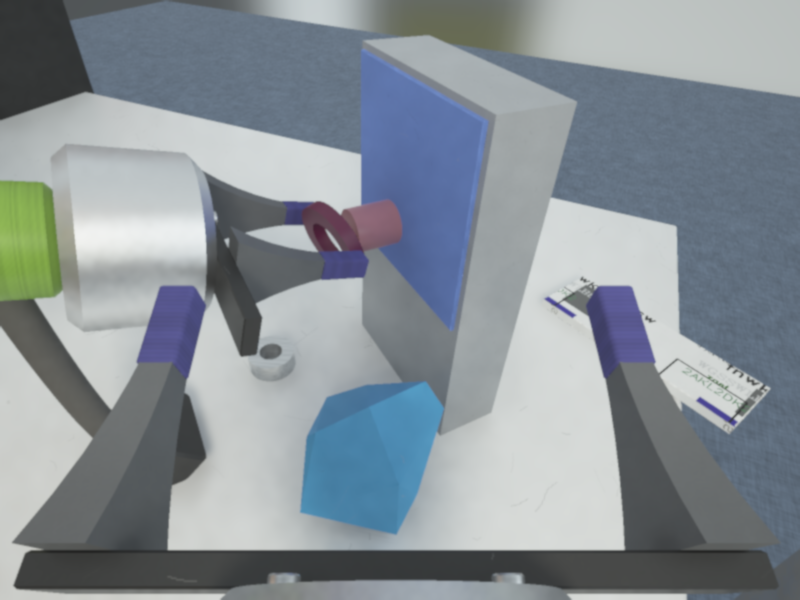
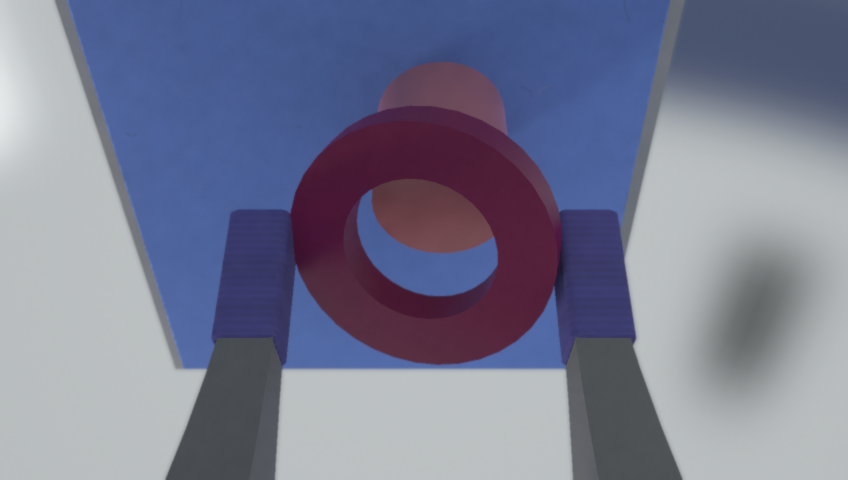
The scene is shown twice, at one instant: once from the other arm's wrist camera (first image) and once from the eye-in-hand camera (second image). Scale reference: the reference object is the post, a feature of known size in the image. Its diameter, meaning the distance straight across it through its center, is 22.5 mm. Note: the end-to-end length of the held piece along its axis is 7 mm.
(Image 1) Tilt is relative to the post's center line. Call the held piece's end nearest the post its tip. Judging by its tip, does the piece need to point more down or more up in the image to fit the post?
down
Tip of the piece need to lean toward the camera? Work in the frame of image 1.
Yes
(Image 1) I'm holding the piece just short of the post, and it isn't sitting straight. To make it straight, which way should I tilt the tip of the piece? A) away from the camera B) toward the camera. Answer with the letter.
B
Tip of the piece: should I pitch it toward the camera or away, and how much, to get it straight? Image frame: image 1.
Toward, 3°
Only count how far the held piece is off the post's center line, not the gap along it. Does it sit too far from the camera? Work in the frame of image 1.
No.
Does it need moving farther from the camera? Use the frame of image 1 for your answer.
Yes.
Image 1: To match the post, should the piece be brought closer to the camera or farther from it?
Farther
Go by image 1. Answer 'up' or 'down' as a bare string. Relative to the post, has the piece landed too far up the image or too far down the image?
down
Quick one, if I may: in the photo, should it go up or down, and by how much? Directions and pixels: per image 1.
Up, 1.2 mm
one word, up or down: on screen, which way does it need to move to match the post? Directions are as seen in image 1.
up
